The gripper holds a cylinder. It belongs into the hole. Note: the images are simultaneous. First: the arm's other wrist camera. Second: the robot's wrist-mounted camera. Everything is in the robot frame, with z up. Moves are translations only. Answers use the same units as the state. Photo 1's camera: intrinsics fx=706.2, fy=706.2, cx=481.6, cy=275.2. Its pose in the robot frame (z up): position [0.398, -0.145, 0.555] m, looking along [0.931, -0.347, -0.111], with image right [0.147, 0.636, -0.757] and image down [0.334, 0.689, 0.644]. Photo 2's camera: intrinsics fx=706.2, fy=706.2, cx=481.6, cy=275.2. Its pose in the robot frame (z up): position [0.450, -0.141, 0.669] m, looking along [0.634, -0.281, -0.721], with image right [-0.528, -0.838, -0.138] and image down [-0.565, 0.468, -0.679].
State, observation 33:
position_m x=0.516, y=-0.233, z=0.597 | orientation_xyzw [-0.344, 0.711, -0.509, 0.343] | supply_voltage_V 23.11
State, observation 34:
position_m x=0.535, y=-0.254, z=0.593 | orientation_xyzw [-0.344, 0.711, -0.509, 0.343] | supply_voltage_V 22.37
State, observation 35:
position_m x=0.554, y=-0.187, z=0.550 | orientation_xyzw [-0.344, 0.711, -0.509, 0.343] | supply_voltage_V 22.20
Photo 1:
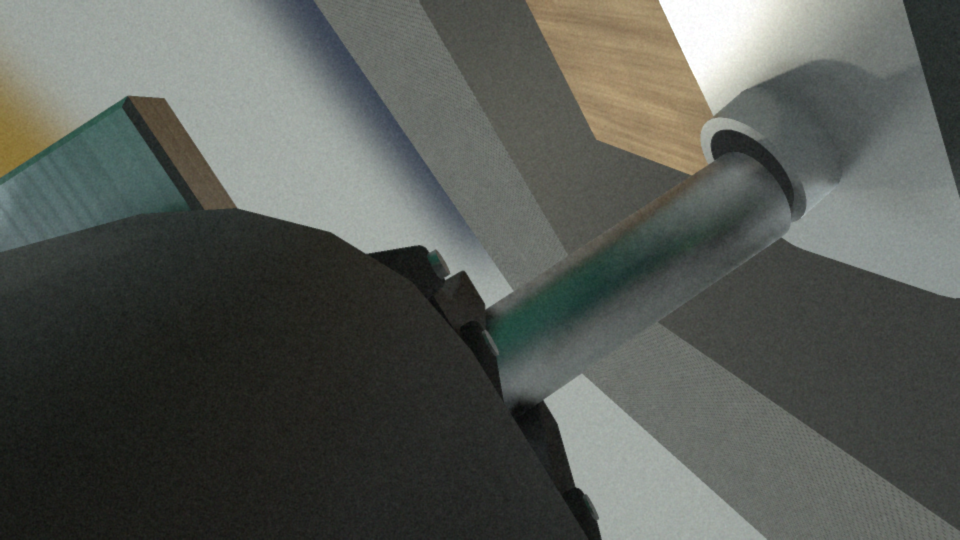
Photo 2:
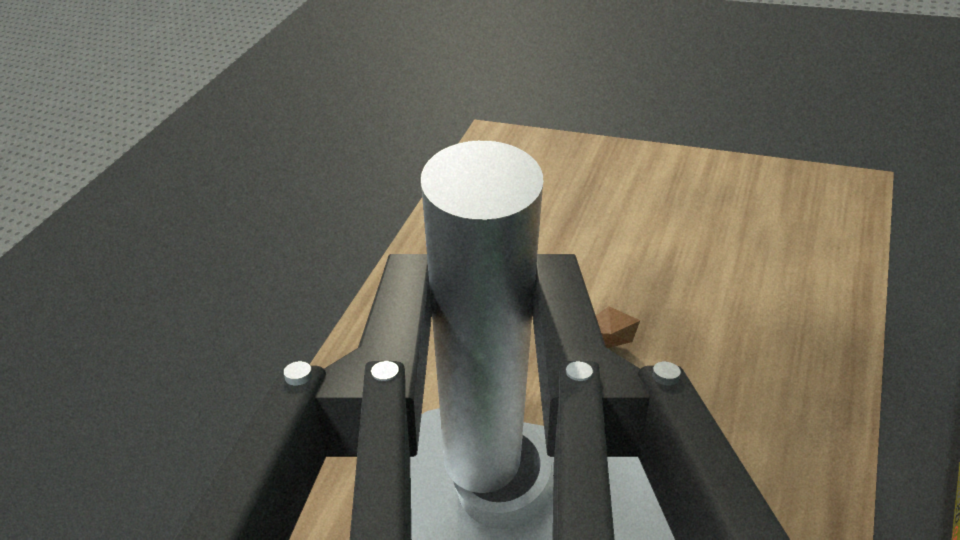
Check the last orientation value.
[-0.344, 0.711, -0.509, 0.343]
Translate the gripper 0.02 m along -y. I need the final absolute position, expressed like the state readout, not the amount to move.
x=0.554, y=-0.207, z=0.550
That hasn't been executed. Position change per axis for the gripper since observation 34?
x=0.019, y=0.067, z=-0.043
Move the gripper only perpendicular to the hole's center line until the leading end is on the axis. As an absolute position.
x=0.549, y=-0.191, z=0.550
